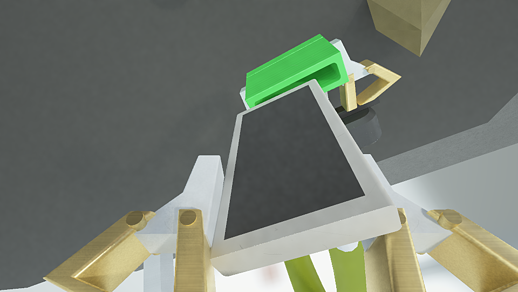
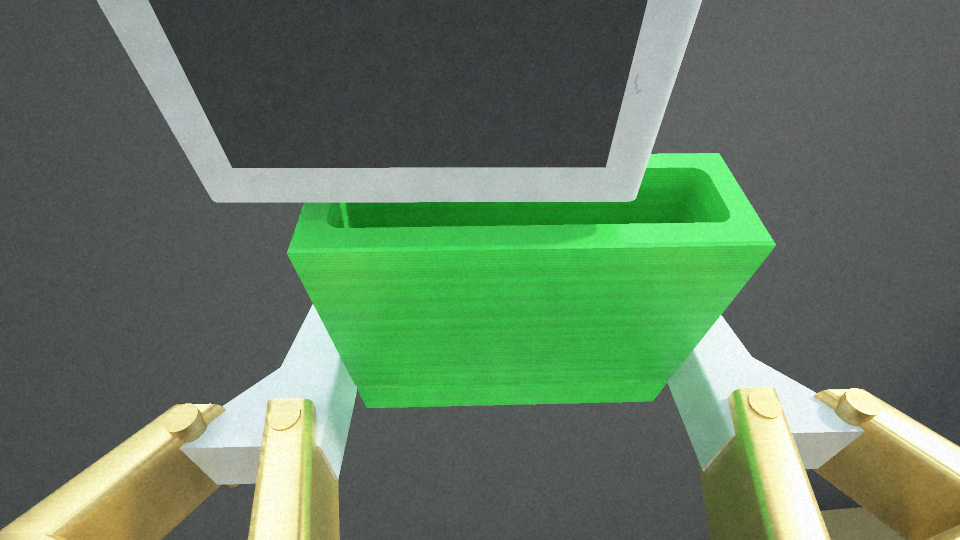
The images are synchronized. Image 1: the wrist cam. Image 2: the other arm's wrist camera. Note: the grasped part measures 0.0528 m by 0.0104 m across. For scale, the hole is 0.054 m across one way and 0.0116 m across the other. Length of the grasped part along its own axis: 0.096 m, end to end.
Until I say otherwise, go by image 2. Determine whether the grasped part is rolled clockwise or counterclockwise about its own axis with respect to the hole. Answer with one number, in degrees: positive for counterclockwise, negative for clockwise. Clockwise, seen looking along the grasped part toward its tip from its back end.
-1
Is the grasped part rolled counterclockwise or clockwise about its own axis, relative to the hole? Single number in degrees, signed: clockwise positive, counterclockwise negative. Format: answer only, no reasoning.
1
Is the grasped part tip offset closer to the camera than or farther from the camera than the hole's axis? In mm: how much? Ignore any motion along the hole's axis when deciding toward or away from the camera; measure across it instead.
closer, 1 mm
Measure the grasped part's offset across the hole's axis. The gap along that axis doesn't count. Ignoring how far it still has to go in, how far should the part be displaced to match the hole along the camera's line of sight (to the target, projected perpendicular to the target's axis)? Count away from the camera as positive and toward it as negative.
+1 mm
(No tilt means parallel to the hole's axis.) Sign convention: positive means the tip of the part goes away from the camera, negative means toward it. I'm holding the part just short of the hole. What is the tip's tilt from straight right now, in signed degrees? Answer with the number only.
-3
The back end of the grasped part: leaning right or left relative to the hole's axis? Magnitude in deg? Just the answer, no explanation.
0°
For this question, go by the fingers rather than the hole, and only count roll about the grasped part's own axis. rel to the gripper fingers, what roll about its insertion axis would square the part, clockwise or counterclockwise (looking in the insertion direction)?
clockwise
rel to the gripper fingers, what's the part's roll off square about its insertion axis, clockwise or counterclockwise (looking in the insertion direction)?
counterclockwise
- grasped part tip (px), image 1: [277, 104]
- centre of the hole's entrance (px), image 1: [296, 91]
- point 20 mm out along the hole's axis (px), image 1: [301, 105]
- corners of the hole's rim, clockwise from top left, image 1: [253, 102], [336, 61], [341, 78], [261, 117]
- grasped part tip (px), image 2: [426, 177]
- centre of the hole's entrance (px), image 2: [527, 195]
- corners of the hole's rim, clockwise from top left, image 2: [339, 171], [704, 167], [735, 222], [323, 228]
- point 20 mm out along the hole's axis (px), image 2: [544, 47]
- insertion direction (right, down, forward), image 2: [0.00, 0.63, 0.78]
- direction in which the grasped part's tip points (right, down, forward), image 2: [0.00, 0.67, 0.74]
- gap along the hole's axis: 4 mm
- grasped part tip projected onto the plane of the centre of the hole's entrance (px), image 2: [429, 200]
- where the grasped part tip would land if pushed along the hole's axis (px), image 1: [276, 101]
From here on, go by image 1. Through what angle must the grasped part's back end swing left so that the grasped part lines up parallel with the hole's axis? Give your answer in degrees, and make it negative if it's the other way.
-1
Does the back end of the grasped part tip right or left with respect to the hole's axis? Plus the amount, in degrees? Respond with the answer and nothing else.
left, 1°
